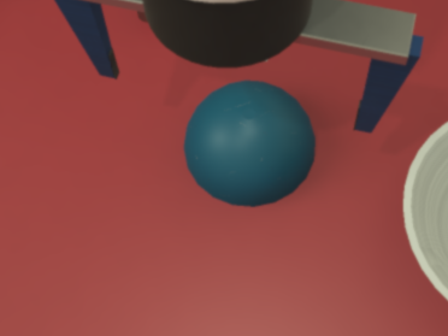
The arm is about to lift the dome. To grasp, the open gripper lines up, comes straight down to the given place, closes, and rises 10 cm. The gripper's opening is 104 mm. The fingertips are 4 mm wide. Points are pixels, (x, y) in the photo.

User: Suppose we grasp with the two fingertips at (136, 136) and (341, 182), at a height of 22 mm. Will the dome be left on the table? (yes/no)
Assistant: yes
